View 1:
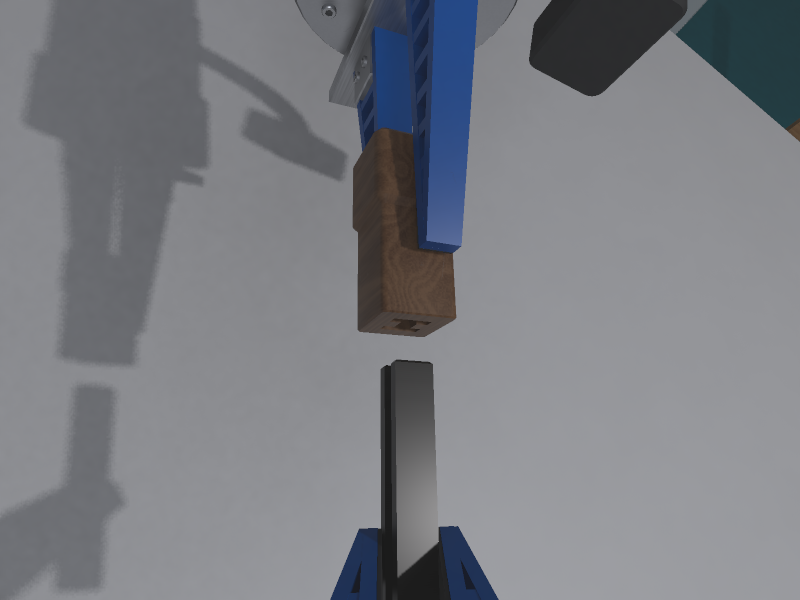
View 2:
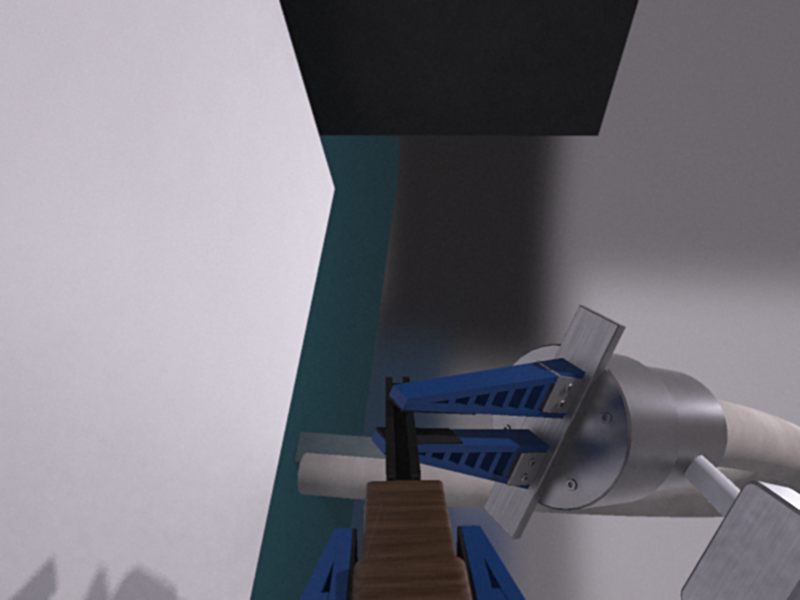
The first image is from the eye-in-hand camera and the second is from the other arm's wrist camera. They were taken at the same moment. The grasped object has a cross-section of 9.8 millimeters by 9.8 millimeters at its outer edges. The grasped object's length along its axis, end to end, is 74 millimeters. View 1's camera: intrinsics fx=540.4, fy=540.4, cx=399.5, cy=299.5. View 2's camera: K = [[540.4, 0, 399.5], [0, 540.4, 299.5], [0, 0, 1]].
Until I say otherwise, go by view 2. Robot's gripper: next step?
It's lined up and straight, so push it straight in.
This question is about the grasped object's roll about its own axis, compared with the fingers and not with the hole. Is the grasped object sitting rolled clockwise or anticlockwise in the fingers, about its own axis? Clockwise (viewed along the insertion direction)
clockwise
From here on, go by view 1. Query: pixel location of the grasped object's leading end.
[406, 364]
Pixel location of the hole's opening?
[405, 325]
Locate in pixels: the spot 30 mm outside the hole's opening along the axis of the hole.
[408, 448]
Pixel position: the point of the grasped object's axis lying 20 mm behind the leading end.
[407, 447]
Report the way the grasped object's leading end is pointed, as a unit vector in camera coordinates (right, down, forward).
[-0.01, -0.95, 0.32]
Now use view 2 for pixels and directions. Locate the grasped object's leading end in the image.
[403, 491]
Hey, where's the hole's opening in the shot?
[404, 513]
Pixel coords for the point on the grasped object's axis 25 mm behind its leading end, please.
[400, 446]
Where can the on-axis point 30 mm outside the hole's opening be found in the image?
[401, 453]
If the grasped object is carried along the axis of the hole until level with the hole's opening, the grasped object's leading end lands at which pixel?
[404, 513]
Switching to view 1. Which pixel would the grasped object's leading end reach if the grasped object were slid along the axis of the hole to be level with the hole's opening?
[405, 325]
